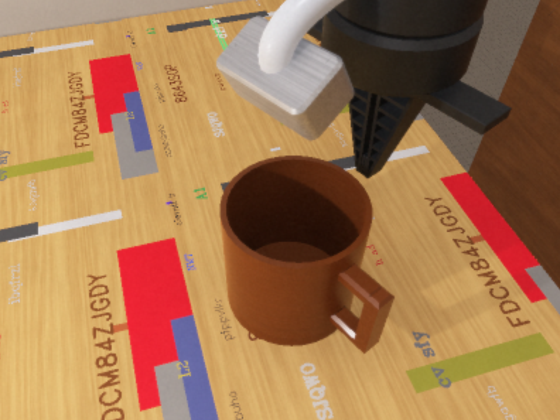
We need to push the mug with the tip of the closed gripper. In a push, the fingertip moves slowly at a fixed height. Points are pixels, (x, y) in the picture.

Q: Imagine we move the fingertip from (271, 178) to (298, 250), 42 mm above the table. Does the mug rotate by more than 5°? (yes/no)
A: no
